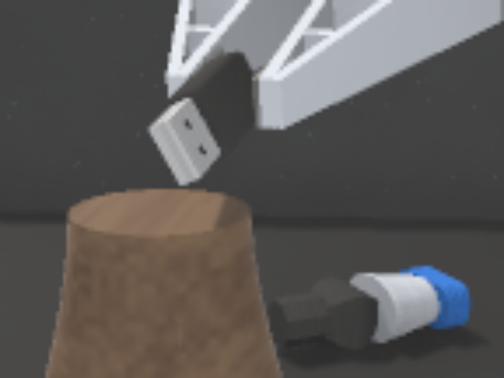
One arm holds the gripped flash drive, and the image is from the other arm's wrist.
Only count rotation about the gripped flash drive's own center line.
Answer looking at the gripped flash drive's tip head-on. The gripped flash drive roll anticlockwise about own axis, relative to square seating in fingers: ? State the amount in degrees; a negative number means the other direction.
+26
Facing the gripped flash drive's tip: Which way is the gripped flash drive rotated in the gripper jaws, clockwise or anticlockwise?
anticlockwise
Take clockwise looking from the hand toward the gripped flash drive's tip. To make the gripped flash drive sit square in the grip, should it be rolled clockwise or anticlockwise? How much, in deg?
anticlockwise, 26 degrees
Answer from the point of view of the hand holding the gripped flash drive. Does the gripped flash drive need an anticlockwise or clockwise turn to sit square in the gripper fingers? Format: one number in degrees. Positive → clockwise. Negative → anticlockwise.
-26
